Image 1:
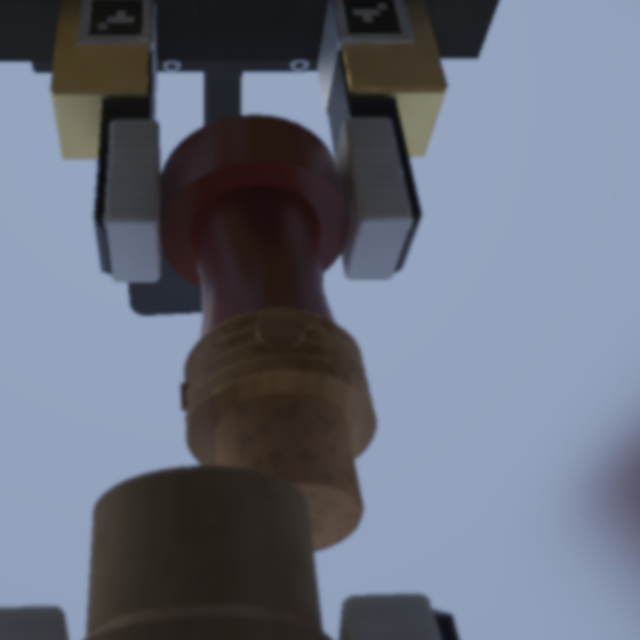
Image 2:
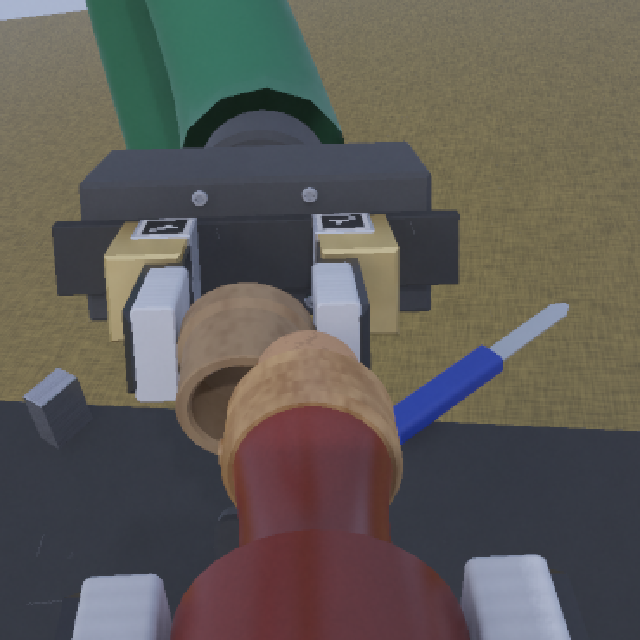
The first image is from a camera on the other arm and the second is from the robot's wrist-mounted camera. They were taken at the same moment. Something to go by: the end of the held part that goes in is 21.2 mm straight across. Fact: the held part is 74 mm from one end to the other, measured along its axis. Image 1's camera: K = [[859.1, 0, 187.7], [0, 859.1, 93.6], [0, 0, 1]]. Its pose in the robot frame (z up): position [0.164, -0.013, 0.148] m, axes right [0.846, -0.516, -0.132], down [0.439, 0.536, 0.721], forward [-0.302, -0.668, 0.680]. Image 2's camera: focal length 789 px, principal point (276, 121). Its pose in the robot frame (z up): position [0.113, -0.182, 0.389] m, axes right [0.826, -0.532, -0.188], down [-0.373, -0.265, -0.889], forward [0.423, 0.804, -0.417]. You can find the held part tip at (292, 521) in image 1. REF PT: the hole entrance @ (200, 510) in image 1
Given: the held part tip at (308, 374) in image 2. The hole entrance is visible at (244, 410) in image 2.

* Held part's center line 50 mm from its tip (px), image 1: (259, 266)
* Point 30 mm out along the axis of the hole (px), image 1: (195, 316)
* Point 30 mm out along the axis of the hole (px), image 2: (239, 539)
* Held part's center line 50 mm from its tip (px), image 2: (316, 590)
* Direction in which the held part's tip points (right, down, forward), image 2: [0.01, -0.30, 0.96]
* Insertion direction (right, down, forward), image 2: [0.00, -0.42, 0.91]
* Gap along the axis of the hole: 2 mm
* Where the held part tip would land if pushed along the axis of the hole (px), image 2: (307, 366)
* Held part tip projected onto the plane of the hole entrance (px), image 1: (294, 538)
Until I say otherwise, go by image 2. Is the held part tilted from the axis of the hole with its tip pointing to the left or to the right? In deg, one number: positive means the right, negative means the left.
1
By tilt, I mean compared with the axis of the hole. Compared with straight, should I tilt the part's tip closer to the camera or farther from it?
Closer to the camera.
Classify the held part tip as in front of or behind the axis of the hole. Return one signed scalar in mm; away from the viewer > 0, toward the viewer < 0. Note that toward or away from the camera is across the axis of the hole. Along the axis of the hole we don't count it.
-12
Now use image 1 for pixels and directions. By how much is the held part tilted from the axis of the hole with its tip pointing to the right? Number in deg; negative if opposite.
1
